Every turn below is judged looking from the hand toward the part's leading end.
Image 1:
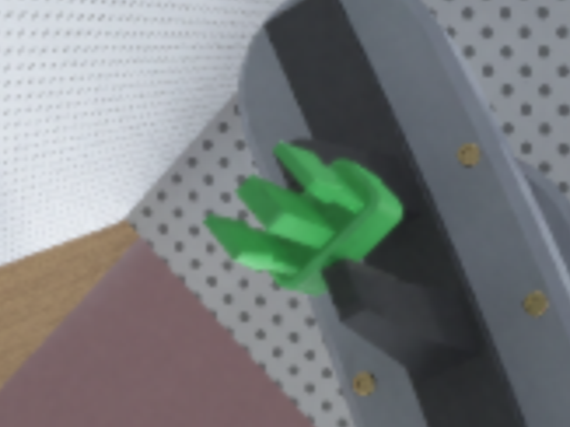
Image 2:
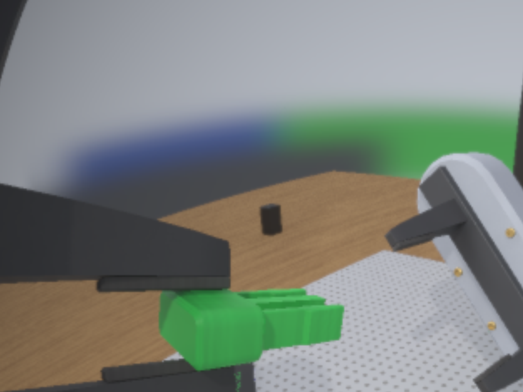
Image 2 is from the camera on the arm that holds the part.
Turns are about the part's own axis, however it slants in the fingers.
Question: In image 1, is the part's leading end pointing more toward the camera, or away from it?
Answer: Toward

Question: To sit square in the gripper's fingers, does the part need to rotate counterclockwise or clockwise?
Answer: Counterclockwise
